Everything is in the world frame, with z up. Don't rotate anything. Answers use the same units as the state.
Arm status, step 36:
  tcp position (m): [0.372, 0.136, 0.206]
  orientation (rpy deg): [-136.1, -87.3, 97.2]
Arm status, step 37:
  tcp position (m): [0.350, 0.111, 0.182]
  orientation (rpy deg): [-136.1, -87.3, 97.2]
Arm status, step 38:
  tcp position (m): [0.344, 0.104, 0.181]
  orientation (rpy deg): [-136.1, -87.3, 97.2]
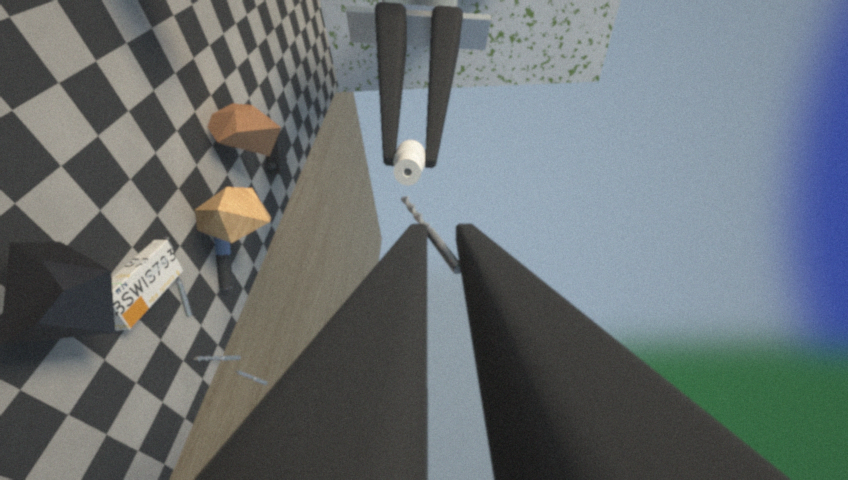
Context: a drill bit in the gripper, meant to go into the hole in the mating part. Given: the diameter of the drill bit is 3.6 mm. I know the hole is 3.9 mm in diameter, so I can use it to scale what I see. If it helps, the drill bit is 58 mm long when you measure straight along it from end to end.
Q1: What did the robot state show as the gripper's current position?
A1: [0.344, 0.104, 0.181]

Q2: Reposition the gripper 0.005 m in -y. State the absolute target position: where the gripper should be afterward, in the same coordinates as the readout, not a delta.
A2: [0.344, 0.099, 0.181]
